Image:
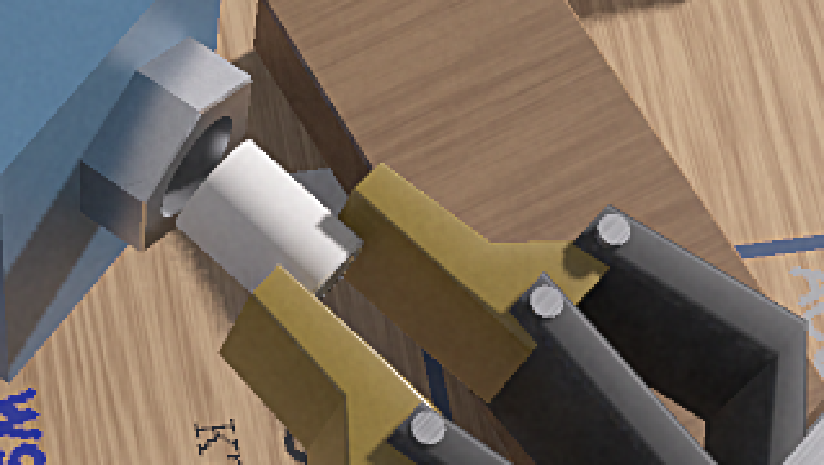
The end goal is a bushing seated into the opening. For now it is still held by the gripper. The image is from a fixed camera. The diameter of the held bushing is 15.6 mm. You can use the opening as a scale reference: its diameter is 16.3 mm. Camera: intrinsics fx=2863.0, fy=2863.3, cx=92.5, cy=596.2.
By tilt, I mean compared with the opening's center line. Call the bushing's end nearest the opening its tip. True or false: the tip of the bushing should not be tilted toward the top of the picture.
True
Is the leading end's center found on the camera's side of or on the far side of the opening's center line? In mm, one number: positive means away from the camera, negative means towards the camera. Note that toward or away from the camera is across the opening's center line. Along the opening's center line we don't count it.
2
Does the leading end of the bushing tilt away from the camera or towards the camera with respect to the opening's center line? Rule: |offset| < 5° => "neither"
Towards
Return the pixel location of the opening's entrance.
(197, 166)
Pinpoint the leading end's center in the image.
(213, 183)
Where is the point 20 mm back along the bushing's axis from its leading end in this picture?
(319, 279)
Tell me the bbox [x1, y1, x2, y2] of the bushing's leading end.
[175, 140, 250, 225]
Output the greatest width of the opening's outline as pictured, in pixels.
119 px
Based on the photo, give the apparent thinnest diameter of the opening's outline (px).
32 px
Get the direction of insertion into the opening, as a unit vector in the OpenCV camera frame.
[-0.79, -0.57, 0.22]
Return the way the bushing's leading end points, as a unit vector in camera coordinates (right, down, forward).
[-0.73, -0.67, 0.08]
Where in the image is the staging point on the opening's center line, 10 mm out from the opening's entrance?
(255, 205)
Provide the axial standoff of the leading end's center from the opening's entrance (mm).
3 mm
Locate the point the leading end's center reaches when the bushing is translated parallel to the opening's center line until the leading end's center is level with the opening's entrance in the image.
(197, 172)
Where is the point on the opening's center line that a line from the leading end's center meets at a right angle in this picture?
(213, 177)
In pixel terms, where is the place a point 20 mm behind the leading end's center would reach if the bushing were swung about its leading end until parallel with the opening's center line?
(330, 261)
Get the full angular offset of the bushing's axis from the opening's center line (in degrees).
11°
